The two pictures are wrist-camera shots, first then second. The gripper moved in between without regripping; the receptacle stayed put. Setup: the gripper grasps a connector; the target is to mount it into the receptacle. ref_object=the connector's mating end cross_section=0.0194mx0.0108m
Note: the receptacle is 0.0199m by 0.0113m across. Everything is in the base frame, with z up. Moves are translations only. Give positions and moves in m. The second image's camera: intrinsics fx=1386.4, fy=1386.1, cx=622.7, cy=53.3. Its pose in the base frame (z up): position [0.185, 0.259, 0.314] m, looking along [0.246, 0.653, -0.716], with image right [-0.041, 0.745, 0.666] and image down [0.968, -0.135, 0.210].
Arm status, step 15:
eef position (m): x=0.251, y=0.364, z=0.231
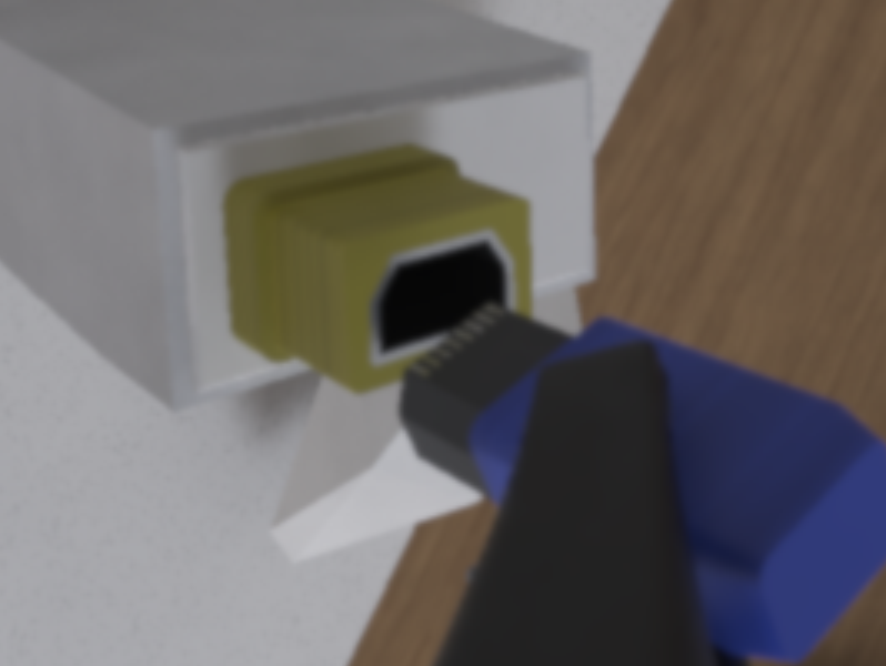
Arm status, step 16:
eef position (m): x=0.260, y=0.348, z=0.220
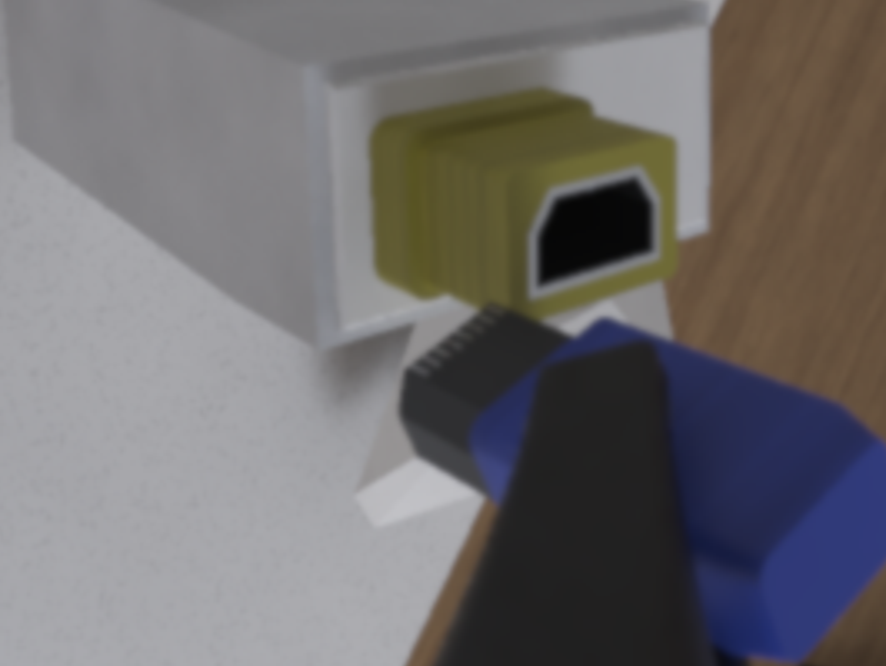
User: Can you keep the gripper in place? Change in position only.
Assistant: x=0.000, y=0.000, z=0.000

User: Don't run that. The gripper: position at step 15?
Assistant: x=0.251, y=0.364, z=0.231
